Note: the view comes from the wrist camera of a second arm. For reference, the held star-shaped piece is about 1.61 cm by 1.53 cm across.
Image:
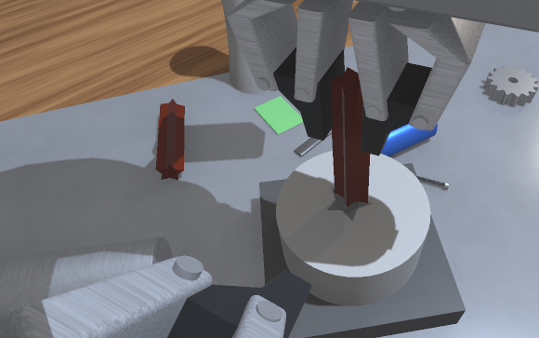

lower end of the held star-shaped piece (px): [353, 193]
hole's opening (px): [347, 200]
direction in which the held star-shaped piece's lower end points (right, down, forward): [0.02, 0.66, 0.75]
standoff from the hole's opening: 7.2 mm
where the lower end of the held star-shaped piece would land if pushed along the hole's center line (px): [352, 202]
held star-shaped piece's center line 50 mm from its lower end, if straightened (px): [357, 110]
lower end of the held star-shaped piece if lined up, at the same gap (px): [348, 191]
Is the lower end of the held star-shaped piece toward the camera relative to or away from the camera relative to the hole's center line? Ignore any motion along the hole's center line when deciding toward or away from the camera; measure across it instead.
toward
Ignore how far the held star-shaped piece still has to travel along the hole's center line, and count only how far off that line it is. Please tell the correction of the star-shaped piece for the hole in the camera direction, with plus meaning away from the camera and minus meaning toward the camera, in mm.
+1.3 mm
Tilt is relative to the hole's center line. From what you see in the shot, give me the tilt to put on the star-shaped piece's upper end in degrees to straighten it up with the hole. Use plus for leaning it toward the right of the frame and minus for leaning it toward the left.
2°
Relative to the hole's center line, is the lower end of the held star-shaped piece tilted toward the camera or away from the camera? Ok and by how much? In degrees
toward, 3°
